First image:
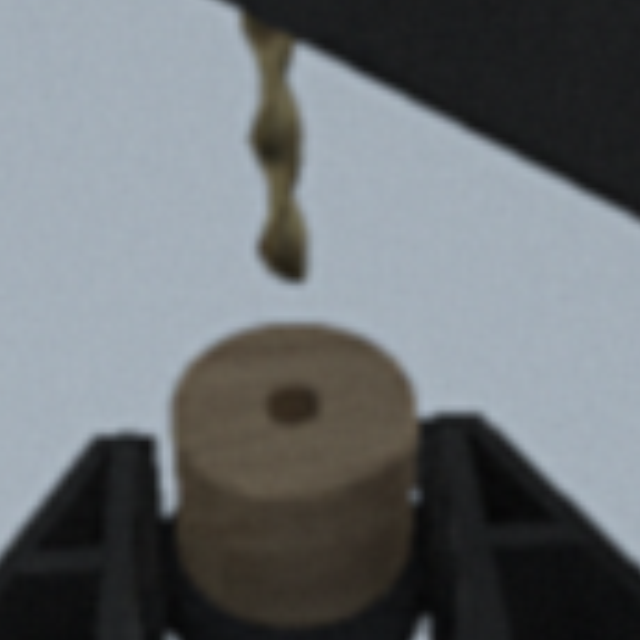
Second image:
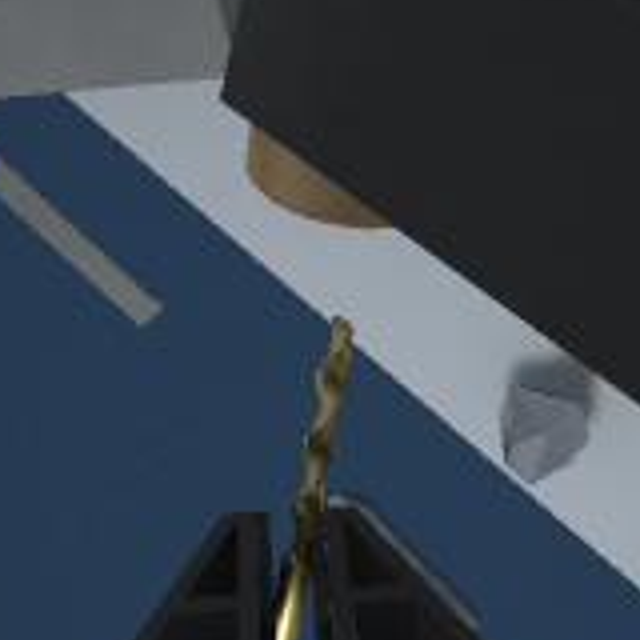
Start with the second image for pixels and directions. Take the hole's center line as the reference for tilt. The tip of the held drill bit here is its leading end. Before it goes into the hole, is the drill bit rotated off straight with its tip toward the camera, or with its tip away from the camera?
It's rotated with its tip toward the camera.
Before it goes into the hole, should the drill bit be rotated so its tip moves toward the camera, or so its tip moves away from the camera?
It should be rotated so its tip moves away from the camera.
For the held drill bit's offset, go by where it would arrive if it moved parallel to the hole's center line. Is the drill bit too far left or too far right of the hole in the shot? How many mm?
Right, 2 mm
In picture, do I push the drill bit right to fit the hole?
No
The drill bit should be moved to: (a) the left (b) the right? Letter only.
a
